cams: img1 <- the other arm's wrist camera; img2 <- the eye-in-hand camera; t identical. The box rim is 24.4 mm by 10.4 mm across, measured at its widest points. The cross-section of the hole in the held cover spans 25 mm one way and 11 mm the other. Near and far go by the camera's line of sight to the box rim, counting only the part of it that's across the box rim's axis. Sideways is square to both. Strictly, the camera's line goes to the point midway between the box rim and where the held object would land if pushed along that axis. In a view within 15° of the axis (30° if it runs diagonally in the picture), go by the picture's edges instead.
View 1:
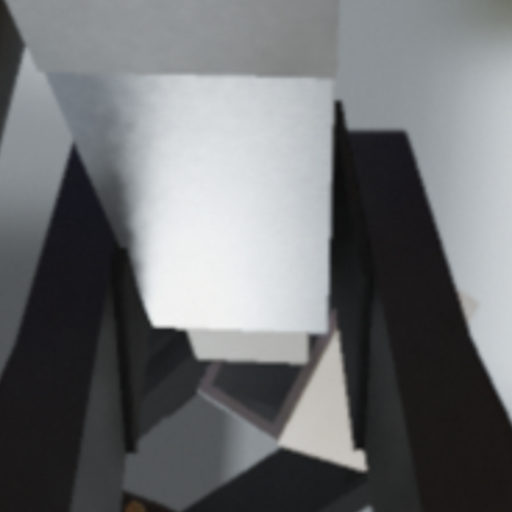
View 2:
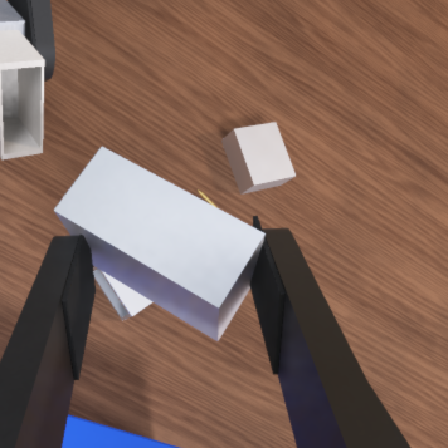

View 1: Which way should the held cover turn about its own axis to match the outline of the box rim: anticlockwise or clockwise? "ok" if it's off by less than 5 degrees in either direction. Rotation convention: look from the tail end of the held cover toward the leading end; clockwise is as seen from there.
Clockwise
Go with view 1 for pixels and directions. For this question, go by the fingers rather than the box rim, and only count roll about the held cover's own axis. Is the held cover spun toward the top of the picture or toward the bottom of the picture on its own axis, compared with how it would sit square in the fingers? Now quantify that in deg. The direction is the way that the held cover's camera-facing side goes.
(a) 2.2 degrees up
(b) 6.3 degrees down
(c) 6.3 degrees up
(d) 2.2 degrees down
b
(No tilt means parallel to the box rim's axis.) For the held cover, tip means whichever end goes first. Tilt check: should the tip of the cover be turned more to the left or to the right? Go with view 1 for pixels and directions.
right
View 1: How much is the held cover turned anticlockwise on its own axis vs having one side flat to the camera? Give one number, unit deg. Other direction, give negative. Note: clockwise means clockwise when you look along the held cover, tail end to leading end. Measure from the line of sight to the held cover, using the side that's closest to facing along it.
2.9
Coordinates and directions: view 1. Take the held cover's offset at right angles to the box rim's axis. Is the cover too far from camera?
Yes
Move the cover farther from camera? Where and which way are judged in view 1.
No
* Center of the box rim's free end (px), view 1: [258, 240]
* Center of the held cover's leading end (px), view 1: [287, 316]
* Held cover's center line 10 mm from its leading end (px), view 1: [323, 334]
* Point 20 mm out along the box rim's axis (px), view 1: [266, 302]
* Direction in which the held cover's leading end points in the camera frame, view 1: [-0.53, -0.32, -0.78]
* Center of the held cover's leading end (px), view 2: [93, 210]
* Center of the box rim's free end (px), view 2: [22, 112]
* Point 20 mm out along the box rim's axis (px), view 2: [56, 159]
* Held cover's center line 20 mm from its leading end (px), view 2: [179, 259]
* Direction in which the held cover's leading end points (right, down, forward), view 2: [-0.83, -0.48, 0.27]
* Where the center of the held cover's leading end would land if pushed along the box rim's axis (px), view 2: [29, 122]
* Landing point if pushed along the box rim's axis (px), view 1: [278, 214]
